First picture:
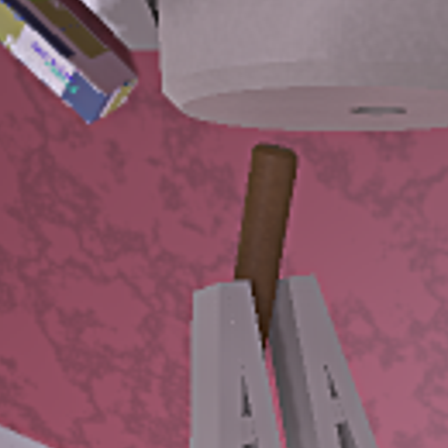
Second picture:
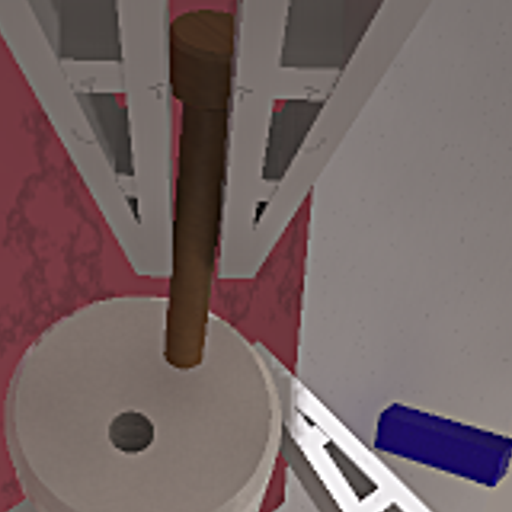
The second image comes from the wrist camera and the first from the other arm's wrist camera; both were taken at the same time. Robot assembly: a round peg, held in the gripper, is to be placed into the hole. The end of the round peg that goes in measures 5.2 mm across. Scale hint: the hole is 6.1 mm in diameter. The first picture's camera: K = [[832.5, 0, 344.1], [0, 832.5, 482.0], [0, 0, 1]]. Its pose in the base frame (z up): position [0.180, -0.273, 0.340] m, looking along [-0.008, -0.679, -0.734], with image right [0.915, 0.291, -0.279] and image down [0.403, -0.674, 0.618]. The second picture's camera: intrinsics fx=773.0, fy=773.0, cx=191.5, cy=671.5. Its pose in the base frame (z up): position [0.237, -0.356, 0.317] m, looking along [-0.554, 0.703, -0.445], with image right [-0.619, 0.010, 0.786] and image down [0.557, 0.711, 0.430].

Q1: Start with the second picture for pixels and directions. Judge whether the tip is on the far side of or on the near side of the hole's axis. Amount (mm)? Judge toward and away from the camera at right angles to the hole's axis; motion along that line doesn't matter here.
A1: Far side, 9 mm

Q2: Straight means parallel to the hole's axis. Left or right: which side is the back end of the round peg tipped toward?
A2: Right

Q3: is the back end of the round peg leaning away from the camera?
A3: yes

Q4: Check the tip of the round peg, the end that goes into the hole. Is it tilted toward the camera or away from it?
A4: Toward the camera
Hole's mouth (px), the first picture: (377, 110)
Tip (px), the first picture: (276, 147)
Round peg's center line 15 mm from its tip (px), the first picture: (255, 280)
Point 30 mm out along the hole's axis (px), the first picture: (374, 391)
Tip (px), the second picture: (182, 359)
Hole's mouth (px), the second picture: (131, 432)
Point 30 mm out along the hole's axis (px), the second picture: (124, 270)
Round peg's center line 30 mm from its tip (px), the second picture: (208, 109)
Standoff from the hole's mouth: 3 mm
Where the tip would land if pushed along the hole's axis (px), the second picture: (181, 373)
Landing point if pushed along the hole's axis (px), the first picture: (275, 114)

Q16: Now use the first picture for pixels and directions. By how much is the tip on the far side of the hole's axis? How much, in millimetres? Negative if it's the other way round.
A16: +3

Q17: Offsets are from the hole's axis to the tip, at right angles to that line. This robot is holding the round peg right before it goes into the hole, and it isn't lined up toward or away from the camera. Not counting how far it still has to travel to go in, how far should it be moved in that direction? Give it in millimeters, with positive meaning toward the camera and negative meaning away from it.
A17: +3 mm
